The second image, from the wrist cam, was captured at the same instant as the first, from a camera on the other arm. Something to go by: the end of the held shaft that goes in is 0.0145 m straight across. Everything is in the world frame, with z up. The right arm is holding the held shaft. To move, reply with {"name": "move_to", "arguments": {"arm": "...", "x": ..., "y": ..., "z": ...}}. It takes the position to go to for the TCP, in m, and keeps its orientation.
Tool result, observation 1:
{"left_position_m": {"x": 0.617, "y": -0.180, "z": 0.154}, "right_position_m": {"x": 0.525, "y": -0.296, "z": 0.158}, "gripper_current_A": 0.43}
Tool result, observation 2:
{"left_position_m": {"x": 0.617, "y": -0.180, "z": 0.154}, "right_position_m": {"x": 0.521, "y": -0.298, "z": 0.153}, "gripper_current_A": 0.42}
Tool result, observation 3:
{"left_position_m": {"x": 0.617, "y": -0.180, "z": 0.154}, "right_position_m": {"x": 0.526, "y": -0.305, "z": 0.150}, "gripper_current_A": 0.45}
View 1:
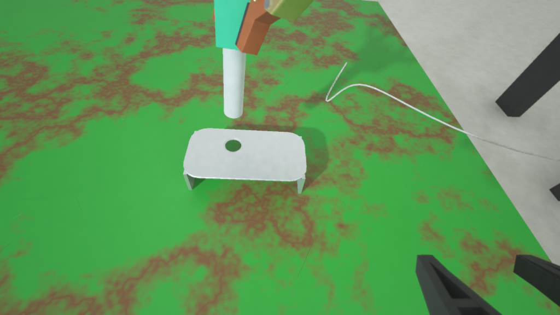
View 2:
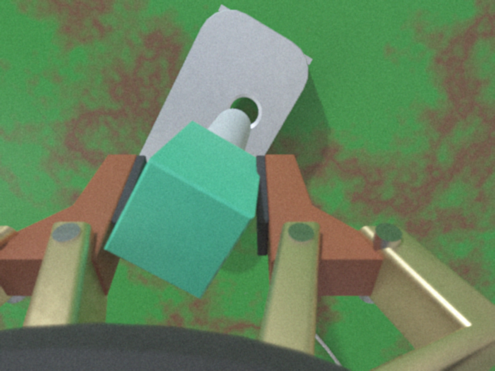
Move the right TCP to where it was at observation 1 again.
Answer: {"name": "move_to", "arguments": {"arm": "right", "x": 0.525, "y": -0.296, "z": 0.158}}
